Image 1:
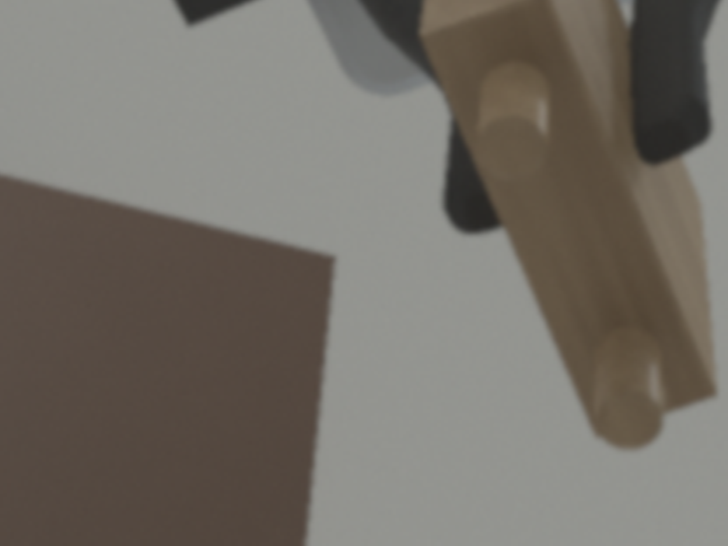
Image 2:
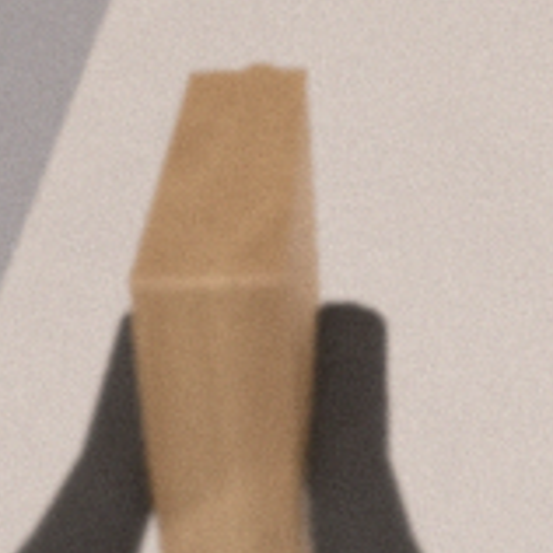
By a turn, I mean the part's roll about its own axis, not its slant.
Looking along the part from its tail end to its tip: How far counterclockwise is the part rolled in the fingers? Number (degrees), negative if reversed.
2
